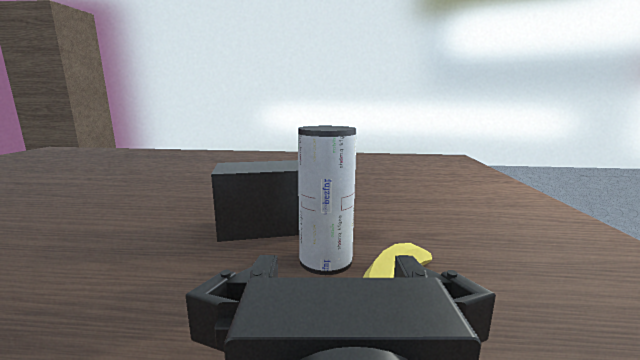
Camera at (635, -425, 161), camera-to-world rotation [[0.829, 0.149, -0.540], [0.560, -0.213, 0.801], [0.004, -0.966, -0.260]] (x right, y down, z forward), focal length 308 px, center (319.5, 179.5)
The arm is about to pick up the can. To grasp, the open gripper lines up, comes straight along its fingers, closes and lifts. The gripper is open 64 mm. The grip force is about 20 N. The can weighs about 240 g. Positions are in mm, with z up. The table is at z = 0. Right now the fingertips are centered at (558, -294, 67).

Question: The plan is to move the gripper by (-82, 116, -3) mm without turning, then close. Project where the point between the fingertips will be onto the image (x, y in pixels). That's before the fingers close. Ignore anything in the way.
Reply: (325, 197)

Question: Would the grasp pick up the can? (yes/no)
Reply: yes
